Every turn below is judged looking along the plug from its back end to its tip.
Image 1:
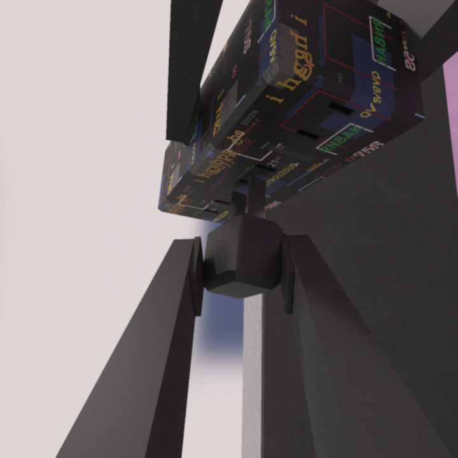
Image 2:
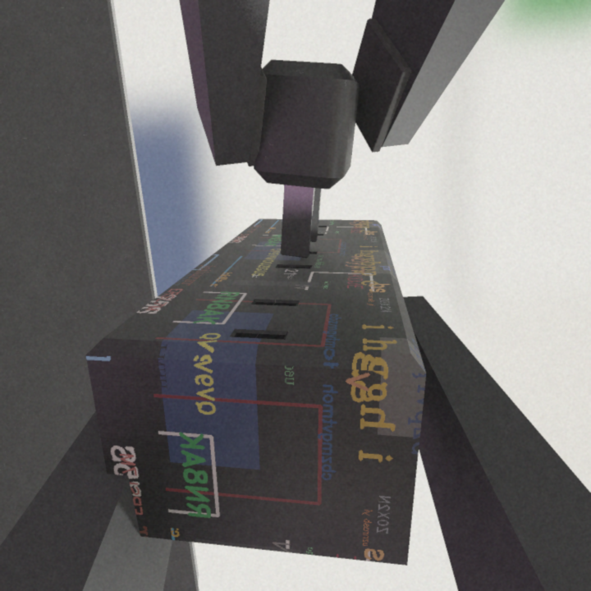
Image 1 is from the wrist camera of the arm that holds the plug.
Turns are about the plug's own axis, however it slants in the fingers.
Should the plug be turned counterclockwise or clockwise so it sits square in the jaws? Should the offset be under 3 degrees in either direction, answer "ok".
Counterclockwise

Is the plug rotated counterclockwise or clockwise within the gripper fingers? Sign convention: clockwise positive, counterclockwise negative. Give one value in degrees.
31
